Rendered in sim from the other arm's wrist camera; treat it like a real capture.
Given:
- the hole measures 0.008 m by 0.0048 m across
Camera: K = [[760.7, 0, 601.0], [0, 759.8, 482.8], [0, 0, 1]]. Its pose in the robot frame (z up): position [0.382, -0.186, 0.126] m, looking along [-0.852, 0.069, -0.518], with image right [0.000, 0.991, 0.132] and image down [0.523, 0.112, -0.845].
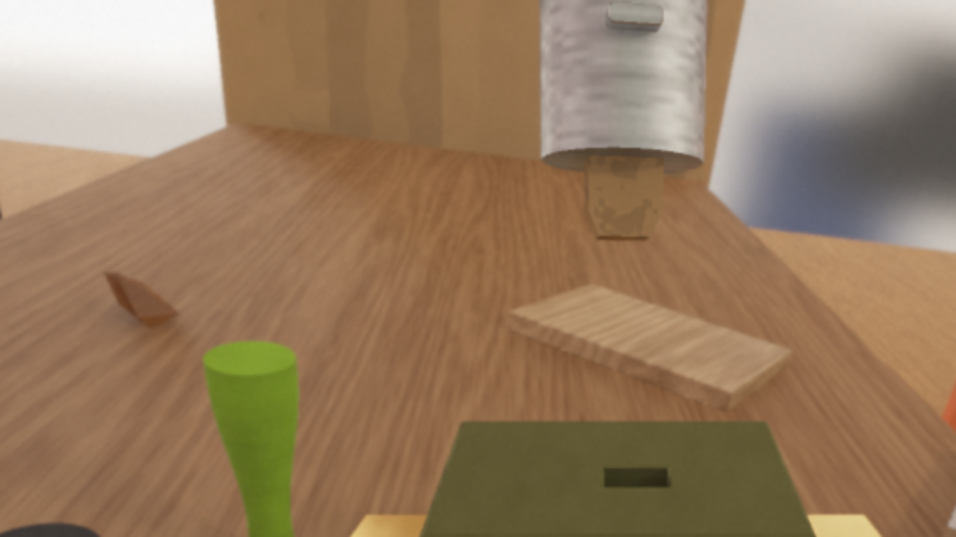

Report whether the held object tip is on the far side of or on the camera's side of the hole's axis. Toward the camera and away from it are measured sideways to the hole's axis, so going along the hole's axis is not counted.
camera's side
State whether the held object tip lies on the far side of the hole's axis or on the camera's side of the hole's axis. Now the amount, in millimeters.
camera's side, 3.1 mm
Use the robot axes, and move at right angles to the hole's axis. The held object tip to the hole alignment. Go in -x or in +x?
-x
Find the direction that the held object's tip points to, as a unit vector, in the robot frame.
[0.38, 0.12, -0.92]
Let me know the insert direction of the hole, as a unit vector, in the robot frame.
[0.02, 0.13, -0.99]
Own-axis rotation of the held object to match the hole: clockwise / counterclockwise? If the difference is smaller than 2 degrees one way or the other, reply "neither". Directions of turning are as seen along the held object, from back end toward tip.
clockwise
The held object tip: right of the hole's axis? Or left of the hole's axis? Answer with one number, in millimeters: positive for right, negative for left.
-2.1
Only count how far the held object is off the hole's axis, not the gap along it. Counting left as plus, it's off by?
2.1 mm
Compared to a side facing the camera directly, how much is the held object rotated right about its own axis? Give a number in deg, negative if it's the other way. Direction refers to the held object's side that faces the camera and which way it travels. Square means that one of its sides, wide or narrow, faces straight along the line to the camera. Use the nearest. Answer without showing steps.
9.5
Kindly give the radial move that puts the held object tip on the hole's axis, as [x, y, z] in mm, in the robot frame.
[-3.0, 2.2, 0.2]
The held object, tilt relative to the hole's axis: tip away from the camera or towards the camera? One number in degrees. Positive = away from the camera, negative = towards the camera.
-21.3
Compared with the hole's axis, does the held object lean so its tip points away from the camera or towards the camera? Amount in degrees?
towards, 21.3 degrees
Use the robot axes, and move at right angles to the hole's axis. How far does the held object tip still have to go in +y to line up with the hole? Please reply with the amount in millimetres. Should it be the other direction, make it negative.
2.2
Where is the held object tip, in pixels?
x=622, y=238
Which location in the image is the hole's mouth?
x=636, y=476
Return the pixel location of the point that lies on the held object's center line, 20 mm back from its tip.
x=623, y=19
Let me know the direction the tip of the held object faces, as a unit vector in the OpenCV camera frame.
[0.00, 0.99, 0.16]
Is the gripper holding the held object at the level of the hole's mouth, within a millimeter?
no
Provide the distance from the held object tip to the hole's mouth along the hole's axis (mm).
28.9 mm
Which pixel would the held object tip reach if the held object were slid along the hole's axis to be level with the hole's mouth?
x=619, y=489
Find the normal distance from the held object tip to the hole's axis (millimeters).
3.7 mm
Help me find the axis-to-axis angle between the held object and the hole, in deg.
21.3 degrees
